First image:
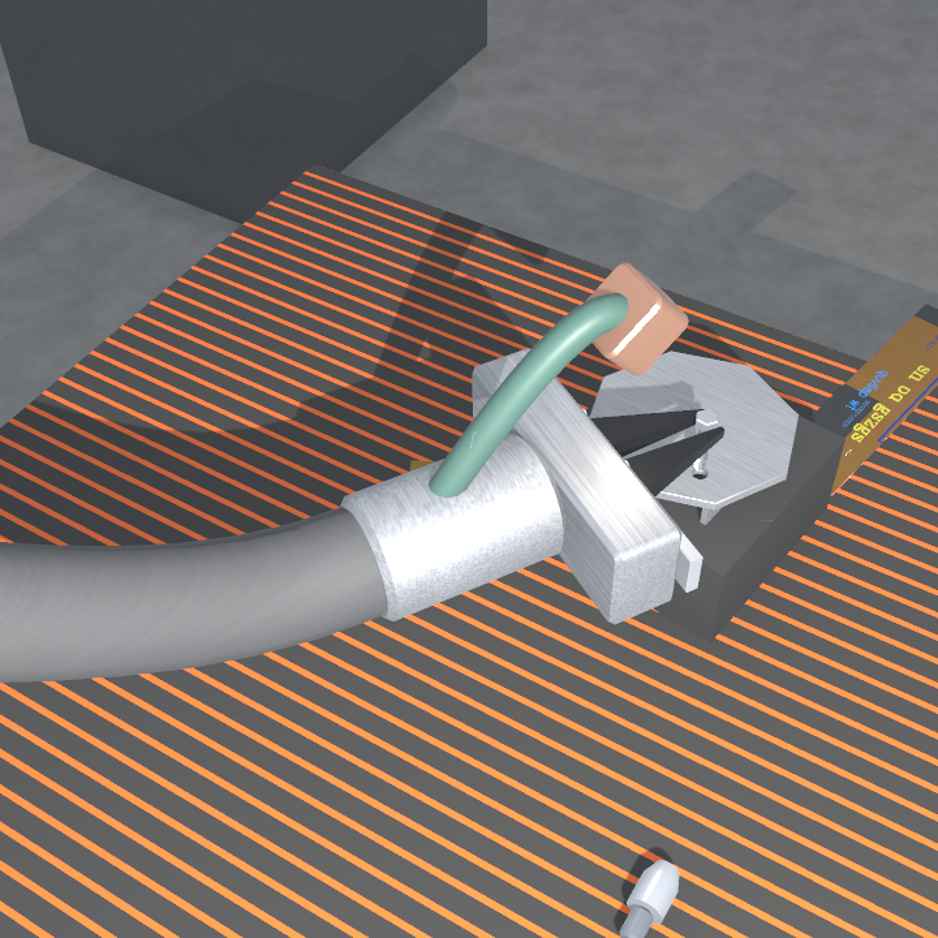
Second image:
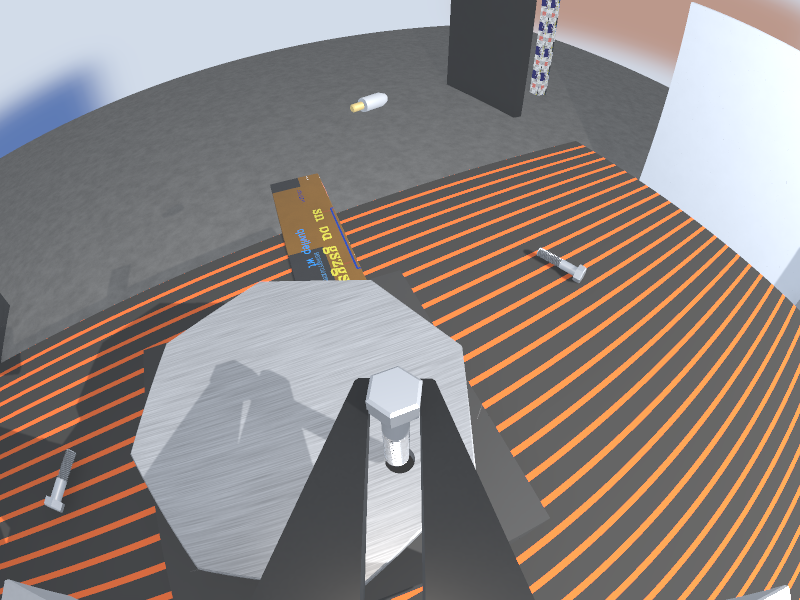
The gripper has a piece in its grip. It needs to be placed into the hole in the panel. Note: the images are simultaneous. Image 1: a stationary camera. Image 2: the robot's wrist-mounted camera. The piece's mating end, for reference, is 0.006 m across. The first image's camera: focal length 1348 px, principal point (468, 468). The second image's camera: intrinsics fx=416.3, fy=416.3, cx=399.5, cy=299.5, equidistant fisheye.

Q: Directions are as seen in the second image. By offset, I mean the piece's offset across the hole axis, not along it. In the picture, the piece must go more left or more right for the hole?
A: More right
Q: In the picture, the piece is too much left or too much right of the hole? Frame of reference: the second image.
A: Too much left
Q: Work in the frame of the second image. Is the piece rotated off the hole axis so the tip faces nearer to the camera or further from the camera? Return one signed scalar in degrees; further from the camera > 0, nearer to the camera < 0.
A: -1
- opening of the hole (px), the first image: (699, 473)
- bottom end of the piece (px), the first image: (699, 467)
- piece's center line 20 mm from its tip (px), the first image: (704, 435)
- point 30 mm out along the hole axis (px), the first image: (707, 426)
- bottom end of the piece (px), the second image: (397, 455)
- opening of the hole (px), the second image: (399, 459)
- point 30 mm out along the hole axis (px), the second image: (399, 403)
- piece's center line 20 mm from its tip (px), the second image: (395, 419)
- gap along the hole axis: 3.5 mm
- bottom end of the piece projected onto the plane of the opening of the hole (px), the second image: (397, 460)
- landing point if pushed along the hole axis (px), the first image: (698, 472)
